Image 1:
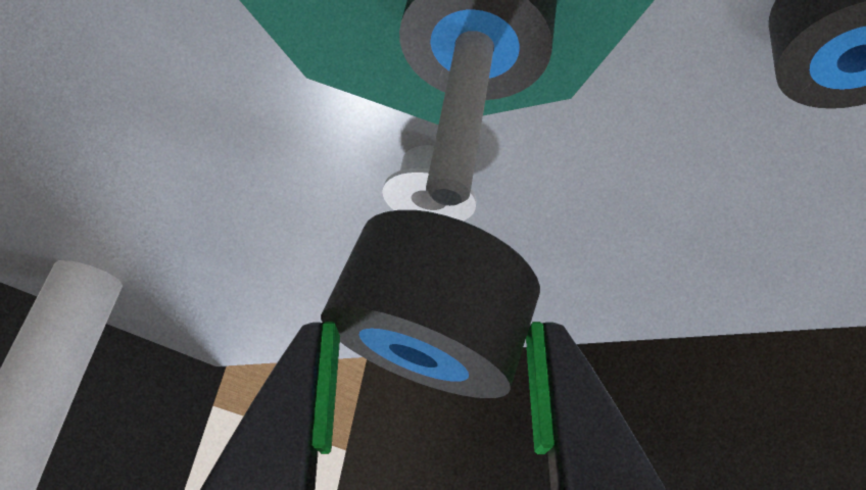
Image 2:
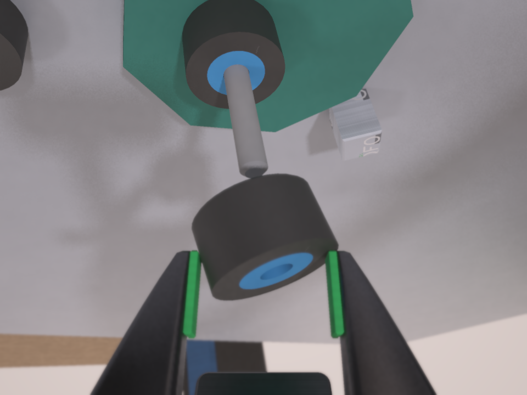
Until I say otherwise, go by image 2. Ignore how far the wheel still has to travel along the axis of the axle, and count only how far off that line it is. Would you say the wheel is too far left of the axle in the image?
Yes
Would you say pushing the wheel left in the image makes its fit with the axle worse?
Yes
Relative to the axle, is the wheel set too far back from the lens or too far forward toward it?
Too far forward toward the lens, 2 mm.
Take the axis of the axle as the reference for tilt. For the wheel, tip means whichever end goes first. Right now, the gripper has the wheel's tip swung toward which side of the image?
Left
